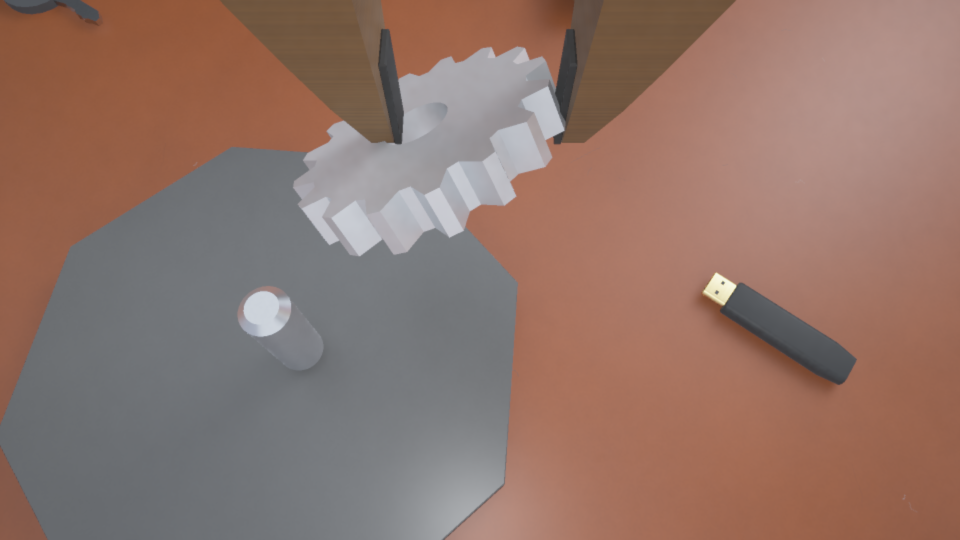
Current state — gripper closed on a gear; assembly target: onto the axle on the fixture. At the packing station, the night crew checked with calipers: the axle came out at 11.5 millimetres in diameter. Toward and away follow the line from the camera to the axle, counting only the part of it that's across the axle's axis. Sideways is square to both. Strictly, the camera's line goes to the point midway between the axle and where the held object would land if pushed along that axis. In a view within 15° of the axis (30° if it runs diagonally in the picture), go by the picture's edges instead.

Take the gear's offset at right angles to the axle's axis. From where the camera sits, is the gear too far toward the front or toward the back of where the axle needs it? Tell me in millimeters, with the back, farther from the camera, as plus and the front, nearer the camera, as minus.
+2.0 mm

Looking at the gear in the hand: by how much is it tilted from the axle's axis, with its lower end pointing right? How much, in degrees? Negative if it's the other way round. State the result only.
10

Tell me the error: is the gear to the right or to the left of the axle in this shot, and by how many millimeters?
To the right, 43.6 millimeters

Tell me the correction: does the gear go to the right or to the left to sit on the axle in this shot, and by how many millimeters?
To the left, 43.6 millimeters

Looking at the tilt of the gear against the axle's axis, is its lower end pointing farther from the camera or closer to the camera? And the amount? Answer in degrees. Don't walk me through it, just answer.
33° closer

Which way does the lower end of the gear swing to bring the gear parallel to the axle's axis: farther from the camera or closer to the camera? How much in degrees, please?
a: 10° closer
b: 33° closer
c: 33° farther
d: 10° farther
c

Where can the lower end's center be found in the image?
(436, 161)

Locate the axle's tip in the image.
(261, 307)

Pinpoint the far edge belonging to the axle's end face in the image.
(255, 293)

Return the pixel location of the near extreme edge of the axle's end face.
(267, 322)

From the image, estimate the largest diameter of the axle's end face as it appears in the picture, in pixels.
37

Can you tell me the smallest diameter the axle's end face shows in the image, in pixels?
31

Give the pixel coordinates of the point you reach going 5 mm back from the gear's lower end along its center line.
(424, 139)

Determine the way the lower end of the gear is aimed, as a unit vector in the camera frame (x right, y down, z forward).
[0.40, 0.69, 0.60]

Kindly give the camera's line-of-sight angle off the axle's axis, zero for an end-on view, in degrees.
28

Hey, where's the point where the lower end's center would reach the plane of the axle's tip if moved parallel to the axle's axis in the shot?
(443, 219)
